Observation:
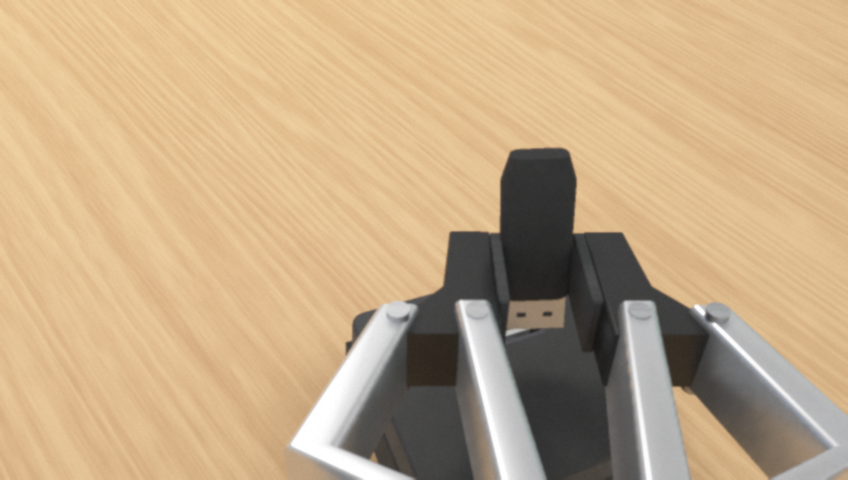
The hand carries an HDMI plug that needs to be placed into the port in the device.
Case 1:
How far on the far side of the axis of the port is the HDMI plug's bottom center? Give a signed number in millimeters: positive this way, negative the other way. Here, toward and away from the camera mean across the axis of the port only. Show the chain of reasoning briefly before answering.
Bottom at (532, 323), port at (511, 330)
Gap along the axis ≈ 12.6 mm
Pushed straight in, it lands at (522, 352)
Its miss has a component of 17.7 px to the near side
Scale that way ≈ 3.17 px/mm
Offset = 17.7 / 3.17 = 5.6 mm
So: -5.6

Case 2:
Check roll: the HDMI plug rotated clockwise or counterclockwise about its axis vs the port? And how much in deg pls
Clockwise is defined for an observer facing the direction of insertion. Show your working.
Across its bottom, its midline runs from (503, 324) to (561, 322)
Matched to the port, that would run from (506, 331) to (557, 315)
So it's rolled about 22° clockwise
So: Clockwise, 22°

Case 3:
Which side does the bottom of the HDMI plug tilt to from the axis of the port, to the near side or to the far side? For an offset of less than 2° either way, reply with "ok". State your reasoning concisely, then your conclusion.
Bottom at (532, 323)
30 mm back along its center line: (537, 212)
If it were straight, that would be at (559, 239)
The difference has a component of 24.4 px to the far side
At about 3.27 px/mm, that's 24.4 / 3.27 = 7.5 mm
Its upper end leans asin(7.5 / 30) = 14° that way, so its bottom points to the near side
So: Near side
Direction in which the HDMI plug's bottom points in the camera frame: [0.04, 0.87, 0.50]
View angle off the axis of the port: 37°
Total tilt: 19°
